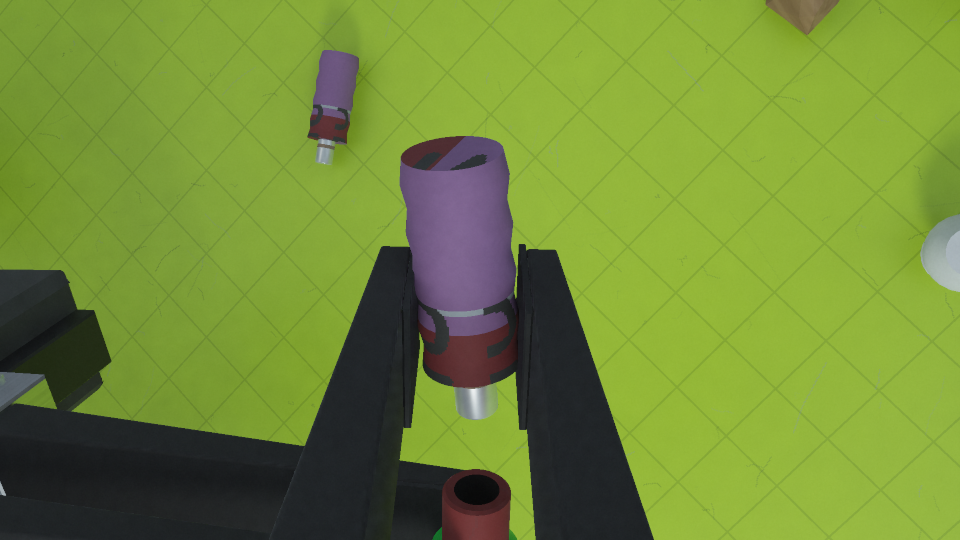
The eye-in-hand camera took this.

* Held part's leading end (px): (477, 407)
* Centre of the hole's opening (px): (476, 489)
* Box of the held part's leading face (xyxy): [456, 395, 498, 420]
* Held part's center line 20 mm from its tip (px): (463, 265)
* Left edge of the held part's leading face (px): (456, 409)
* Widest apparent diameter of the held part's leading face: 42 px
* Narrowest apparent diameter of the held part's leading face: 24 px
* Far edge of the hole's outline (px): (477, 474)
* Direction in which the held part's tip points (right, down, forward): [0.08, 0.89, 0.44]
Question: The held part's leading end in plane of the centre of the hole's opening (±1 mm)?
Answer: No
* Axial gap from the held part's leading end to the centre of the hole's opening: 11.0 mm
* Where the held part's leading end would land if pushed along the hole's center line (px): (475, 476)
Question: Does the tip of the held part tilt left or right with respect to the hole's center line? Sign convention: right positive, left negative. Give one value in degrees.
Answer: +6
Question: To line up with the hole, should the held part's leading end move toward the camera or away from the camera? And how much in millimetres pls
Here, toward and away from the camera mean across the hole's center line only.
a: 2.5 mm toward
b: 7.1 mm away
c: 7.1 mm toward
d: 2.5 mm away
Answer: a
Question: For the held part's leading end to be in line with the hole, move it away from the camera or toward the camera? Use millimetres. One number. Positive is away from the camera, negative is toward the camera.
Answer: -2.5
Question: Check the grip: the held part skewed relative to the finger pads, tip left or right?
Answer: Right
